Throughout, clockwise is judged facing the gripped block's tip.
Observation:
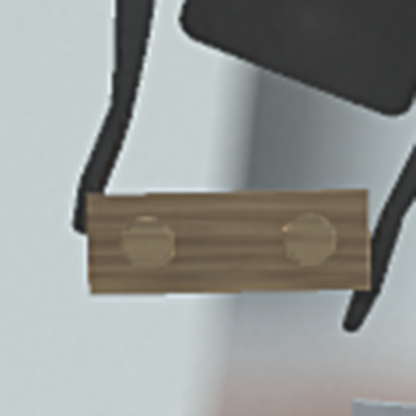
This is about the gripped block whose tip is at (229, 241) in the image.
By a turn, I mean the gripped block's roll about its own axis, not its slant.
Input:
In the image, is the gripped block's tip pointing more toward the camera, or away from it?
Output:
toward
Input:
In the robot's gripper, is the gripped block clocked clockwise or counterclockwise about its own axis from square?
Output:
counterclockwise
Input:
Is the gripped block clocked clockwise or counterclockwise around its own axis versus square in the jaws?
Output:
counterclockwise
